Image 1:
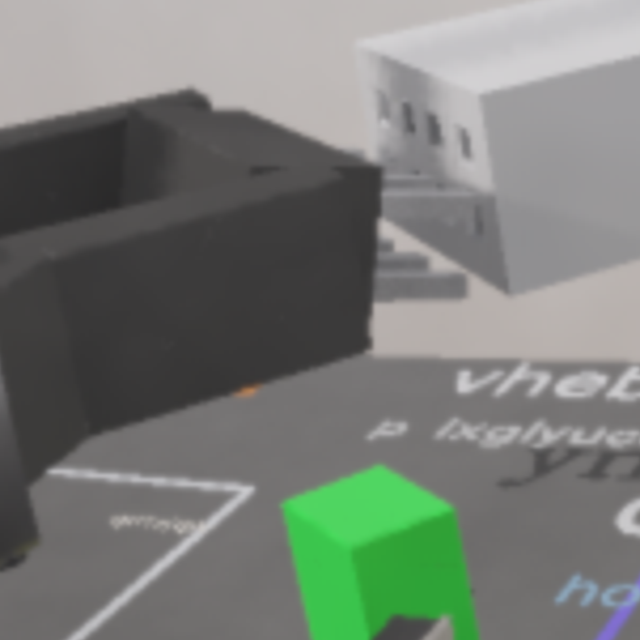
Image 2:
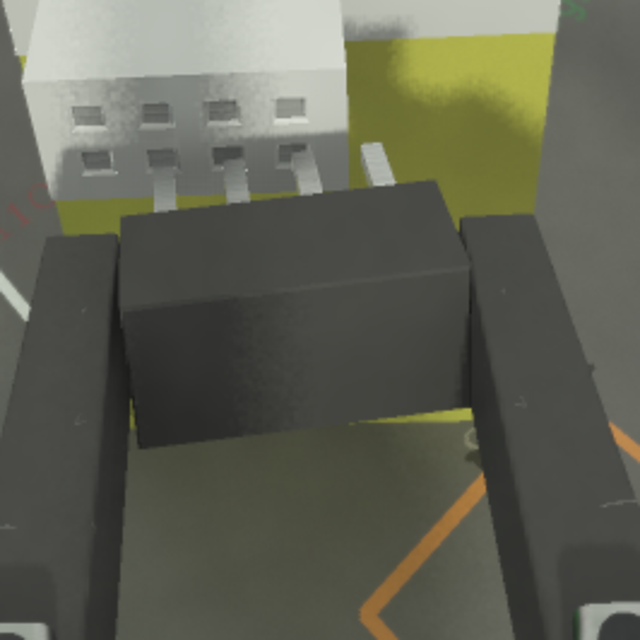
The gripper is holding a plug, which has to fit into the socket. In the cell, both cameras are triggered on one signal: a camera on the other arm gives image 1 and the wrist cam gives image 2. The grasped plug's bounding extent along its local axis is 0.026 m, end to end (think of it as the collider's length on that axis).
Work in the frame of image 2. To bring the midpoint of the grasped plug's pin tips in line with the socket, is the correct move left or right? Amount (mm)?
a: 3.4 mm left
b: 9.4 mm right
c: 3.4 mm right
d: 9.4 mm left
d
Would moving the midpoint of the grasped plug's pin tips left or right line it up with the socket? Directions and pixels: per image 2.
left
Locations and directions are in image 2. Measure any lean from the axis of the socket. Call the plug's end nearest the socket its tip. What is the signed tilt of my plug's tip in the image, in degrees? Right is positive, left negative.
-5°
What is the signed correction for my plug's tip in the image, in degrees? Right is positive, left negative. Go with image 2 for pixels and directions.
5°
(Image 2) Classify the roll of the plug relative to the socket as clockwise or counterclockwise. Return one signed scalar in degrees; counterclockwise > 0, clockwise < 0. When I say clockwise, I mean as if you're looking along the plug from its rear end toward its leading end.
0
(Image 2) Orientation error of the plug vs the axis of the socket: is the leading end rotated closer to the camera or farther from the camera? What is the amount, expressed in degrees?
farther, 16 deg
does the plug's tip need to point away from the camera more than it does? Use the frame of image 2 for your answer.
no
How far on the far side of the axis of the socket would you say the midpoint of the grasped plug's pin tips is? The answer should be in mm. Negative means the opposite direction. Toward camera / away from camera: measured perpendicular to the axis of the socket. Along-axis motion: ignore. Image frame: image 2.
2.2
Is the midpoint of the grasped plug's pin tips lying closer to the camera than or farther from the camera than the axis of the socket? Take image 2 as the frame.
farther
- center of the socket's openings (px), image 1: [426, 161]
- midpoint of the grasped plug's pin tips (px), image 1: [408, 219]
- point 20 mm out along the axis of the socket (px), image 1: [252, 205]
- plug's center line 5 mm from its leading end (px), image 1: [366, 219]
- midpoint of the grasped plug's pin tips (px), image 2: [270, 193]
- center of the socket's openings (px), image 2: [191, 137]
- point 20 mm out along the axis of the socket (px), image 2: [183, 287]
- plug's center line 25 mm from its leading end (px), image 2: [301, 355]
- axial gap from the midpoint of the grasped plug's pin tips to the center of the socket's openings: 6.1 mm
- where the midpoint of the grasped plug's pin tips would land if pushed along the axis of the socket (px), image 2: [269, 151]
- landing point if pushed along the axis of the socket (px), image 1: [462, 205]
